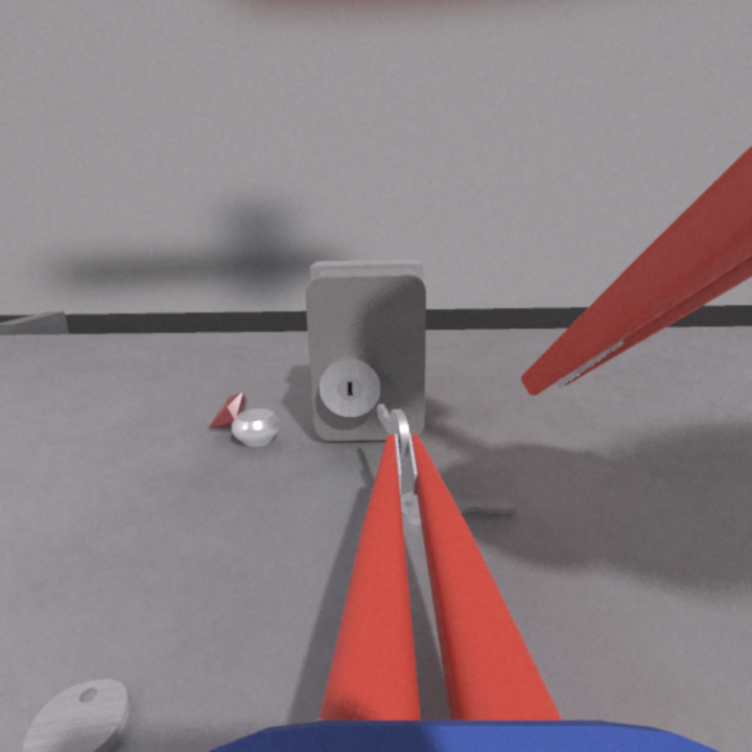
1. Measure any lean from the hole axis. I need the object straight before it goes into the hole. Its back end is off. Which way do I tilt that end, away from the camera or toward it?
Away from the camera.
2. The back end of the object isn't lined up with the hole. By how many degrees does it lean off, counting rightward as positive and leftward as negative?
+11°
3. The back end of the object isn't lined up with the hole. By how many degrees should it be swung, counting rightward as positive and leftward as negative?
-11°
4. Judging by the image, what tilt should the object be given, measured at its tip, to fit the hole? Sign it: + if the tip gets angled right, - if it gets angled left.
11°
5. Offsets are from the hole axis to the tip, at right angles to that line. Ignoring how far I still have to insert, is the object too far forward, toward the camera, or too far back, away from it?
It's too far back.
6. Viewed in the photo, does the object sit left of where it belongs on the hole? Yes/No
No
